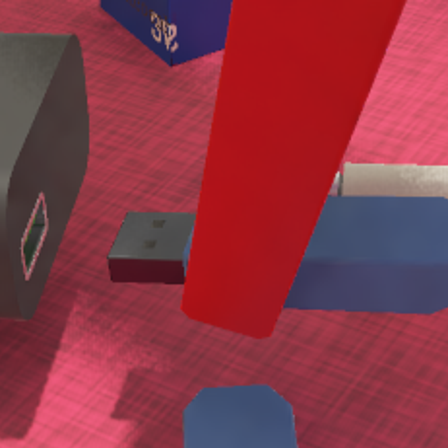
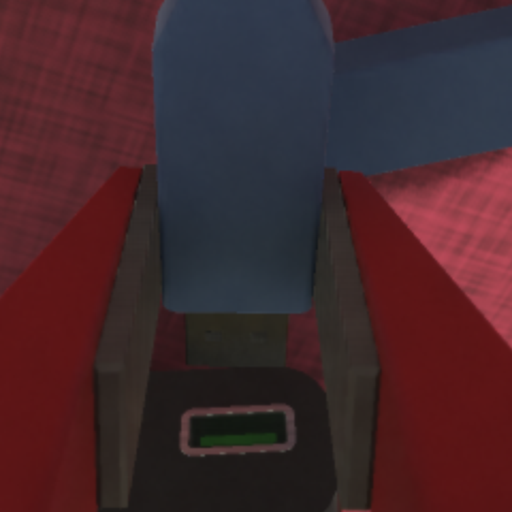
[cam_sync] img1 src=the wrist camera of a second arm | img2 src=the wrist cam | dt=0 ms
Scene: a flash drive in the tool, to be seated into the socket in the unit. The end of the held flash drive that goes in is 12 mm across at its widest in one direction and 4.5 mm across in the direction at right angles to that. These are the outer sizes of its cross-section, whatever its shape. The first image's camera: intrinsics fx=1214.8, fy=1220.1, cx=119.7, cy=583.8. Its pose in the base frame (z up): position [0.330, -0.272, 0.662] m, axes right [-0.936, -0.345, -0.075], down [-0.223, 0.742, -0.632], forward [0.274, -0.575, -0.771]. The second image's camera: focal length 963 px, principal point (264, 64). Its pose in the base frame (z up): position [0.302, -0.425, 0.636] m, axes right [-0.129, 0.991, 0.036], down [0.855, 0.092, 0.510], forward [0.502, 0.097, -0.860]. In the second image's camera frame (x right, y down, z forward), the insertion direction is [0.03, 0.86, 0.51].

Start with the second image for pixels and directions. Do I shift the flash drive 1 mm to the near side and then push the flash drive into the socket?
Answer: Not yet. Tilt the flash drive's tail end 3° left and 4° to the far side, pivoting on its tip. Then make that move, and slide it straight in.
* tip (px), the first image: (118, 246)
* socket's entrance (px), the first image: (34, 236)
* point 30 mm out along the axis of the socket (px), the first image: (231, 246)
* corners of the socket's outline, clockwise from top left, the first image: (41, 197), (45, 226), (26, 275), (22, 247)
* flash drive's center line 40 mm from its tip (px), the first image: (390, 253)
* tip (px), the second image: (236, 352)
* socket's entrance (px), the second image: (237, 429)
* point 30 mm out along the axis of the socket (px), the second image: (225, 251)
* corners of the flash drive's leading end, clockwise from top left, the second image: (187, 337), (284, 338), (285, 368), (185, 367)
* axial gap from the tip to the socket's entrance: 13 mm
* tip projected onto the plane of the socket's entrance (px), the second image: (241, 424)
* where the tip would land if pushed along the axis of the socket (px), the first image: (34, 241)
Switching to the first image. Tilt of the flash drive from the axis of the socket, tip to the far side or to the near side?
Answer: far side
